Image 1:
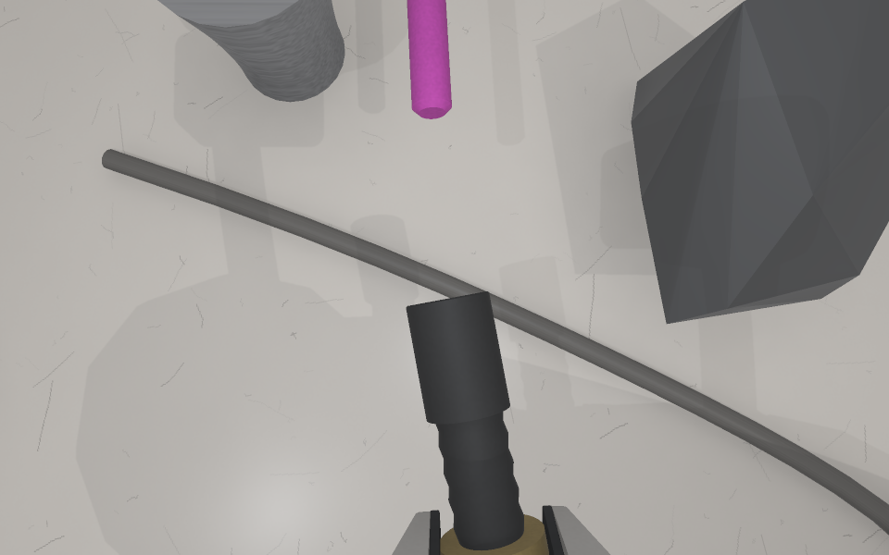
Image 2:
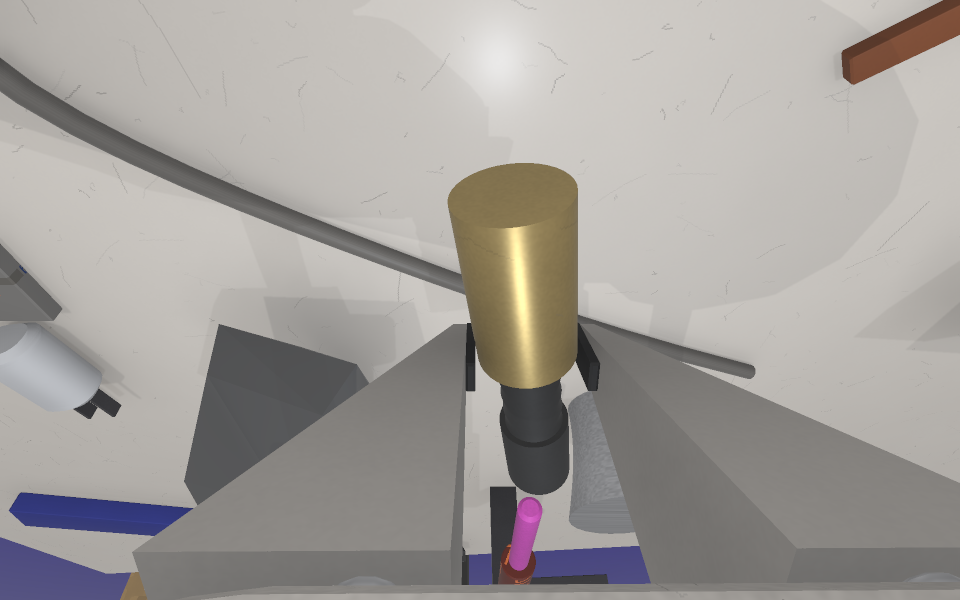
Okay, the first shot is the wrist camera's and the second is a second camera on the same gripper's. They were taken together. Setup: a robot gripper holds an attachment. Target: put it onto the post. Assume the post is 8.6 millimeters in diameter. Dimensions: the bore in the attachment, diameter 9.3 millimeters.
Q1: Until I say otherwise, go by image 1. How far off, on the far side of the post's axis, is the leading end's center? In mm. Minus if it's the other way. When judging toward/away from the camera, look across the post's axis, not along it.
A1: -2
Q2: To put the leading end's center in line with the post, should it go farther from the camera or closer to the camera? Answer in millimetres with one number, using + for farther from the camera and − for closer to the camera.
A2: +2
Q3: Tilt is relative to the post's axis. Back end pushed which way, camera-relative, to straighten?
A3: Toward the camera.
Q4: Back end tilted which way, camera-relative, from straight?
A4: Away from the camera.
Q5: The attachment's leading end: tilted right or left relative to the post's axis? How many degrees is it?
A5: left, 8 degrees
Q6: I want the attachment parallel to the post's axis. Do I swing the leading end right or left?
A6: right
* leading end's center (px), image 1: (447, 298)
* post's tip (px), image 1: (432, 113)
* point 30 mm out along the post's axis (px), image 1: (439, 250)
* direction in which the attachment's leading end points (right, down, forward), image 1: [-0.18, -0.98, 0.04]
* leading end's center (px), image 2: (538, 466)
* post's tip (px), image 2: (530, 508)
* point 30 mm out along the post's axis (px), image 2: (538, 472)
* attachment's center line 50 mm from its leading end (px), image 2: (525, 339)
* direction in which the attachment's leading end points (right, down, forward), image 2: [0.13, 0.75, 0.65]
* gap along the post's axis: 40 mm
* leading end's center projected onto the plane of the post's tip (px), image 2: (527, 515)
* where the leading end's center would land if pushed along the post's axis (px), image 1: (437, 107)
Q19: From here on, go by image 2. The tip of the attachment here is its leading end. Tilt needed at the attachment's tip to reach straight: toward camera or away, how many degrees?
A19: Away, 4°
